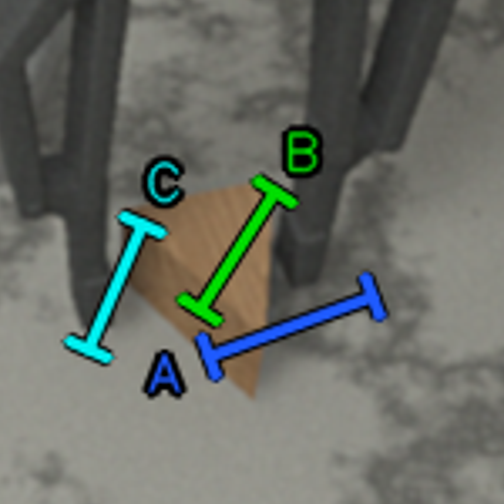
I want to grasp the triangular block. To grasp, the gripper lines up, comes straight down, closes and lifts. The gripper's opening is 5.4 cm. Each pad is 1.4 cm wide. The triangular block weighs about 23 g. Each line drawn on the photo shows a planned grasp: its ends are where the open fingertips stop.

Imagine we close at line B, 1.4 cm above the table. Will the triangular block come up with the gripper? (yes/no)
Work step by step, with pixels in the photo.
Open fingertips: (200, 309) and (275, 192)
Way in: a finger hits the triangular block at (220, 297).
Answer: no
